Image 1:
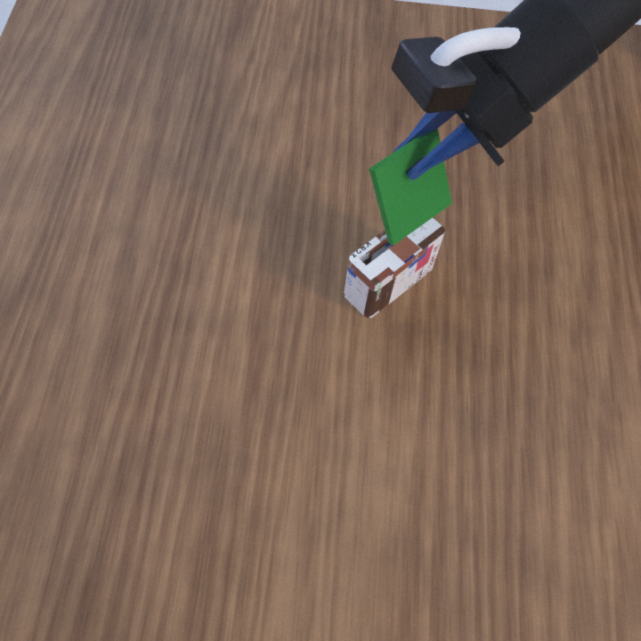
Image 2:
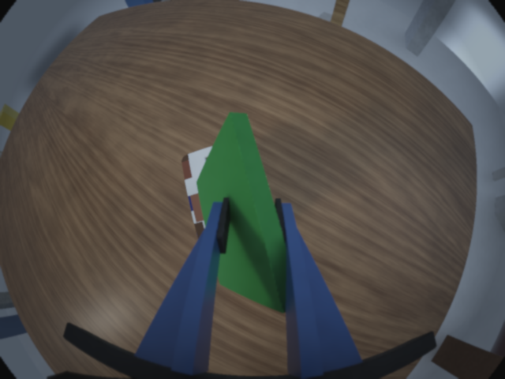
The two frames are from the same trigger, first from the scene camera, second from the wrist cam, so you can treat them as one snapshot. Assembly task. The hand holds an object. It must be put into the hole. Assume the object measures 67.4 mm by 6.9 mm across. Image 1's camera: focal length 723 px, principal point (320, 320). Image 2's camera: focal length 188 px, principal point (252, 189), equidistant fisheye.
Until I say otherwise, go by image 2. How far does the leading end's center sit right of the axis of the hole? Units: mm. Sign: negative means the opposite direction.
-2.7
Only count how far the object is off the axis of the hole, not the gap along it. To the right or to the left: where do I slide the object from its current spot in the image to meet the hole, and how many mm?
To the right, 2.7 mm
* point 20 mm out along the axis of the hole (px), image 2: (214, 193)
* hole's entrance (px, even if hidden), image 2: (220, 198)
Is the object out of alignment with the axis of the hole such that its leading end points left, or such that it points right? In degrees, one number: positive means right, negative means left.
-27
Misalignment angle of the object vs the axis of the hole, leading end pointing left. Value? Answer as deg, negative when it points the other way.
27
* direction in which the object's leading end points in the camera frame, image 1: [0.27, 0.75, 0.61]
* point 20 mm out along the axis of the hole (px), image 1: (395, 224)
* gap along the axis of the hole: 13.3 mm
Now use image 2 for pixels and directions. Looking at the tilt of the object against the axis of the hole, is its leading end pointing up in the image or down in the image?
down
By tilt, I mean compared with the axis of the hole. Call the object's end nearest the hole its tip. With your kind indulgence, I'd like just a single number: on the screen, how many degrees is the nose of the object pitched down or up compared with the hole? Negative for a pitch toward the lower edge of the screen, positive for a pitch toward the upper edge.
-7°
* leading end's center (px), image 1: (420, 223)
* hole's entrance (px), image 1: (392, 239)
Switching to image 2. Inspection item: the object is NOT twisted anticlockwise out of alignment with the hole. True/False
True
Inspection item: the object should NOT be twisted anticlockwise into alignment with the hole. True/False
False
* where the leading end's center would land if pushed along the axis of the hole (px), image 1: (418, 232)
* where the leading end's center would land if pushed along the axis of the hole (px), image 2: (216, 231)
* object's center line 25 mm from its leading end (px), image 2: (222, 225)
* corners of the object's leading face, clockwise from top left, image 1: (388, 242), (446, 201), (452, 203), (394, 245)
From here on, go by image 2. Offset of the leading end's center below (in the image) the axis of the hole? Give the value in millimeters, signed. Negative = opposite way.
23.3
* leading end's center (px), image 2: (211, 231)
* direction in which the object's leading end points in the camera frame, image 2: [-0.42, 0.32, 0.85]
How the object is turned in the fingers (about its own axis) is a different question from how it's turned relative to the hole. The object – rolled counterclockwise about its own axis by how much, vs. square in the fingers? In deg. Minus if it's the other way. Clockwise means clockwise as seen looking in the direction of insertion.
17
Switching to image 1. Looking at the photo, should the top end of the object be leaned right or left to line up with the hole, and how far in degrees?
Right, 23°
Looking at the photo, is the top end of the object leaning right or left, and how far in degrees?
Left, 23°
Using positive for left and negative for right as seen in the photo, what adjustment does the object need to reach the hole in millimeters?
+19.5 mm
